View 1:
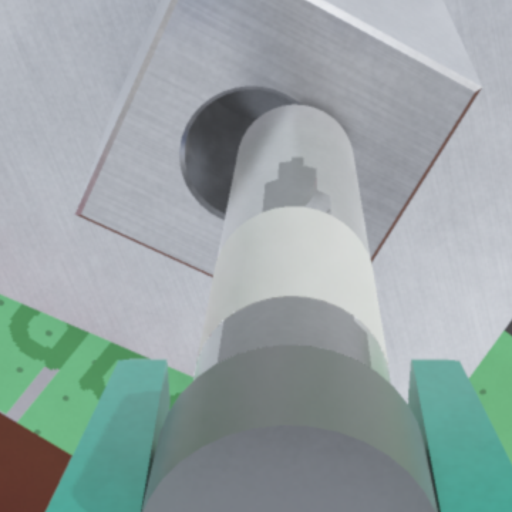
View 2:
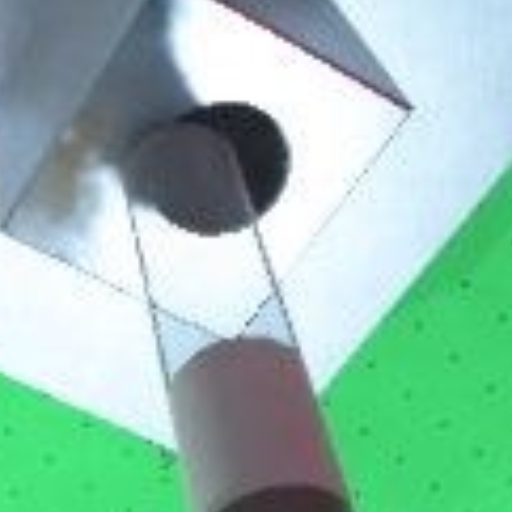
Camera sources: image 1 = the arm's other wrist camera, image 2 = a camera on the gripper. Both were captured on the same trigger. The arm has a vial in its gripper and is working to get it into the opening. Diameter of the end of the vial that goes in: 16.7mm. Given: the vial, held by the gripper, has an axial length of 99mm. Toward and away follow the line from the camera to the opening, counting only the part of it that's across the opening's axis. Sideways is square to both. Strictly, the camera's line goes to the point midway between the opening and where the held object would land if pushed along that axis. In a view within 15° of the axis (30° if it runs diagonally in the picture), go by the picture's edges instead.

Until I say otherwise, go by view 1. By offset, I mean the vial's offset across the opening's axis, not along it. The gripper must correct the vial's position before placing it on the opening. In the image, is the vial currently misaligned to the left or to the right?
To the right

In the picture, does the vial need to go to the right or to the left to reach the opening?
It needs to go to the left.

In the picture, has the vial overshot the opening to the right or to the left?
It has overshot to the right.

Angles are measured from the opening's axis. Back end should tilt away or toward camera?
away
